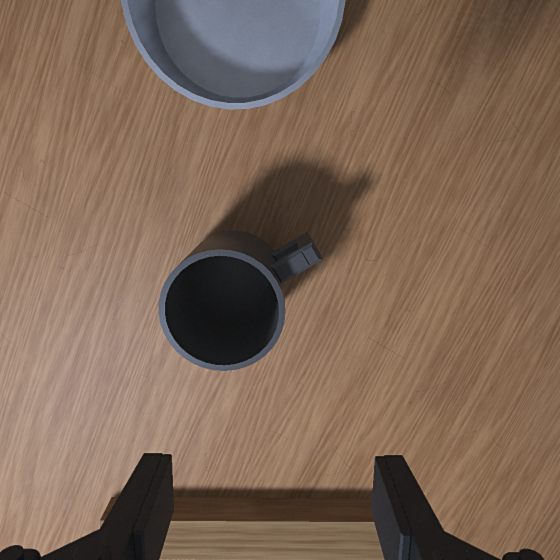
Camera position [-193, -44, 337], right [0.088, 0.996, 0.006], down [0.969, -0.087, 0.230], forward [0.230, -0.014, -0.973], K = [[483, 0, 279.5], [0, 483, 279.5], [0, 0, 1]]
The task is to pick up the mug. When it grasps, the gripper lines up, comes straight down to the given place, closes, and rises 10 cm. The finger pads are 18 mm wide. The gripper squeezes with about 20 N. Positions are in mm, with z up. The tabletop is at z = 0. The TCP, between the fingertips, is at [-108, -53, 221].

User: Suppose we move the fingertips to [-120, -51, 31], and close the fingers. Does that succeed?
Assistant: Yes

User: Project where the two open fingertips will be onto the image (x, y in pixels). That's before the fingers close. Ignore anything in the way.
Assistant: [233, 280] and [317, 281]

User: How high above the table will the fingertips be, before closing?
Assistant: 31 mm
